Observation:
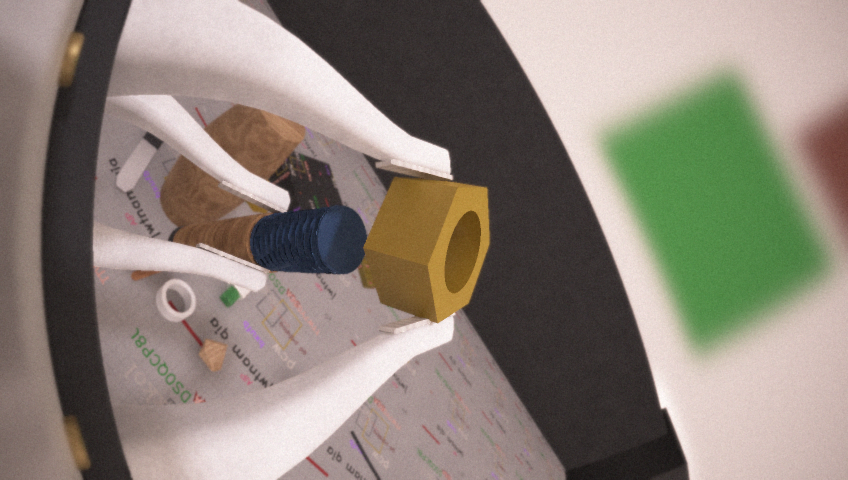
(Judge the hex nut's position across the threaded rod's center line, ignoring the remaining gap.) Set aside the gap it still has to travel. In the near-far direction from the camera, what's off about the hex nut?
It's too far from the camera.
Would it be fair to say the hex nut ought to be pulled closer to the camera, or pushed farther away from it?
pulled
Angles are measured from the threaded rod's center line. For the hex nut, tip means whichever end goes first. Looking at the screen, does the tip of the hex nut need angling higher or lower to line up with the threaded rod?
Lower
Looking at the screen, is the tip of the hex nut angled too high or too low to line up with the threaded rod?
Too high
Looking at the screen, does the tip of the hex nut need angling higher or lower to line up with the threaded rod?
Lower
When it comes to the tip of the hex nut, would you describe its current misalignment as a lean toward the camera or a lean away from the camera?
Toward
